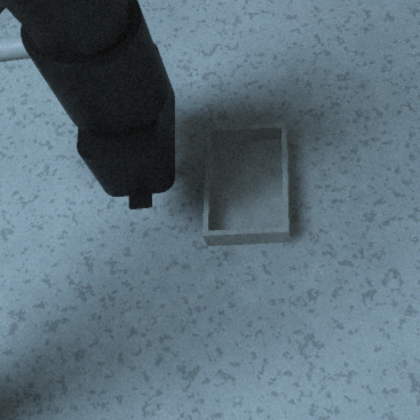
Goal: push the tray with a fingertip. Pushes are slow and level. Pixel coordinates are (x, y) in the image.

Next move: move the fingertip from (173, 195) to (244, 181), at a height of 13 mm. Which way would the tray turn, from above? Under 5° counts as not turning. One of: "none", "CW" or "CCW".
none
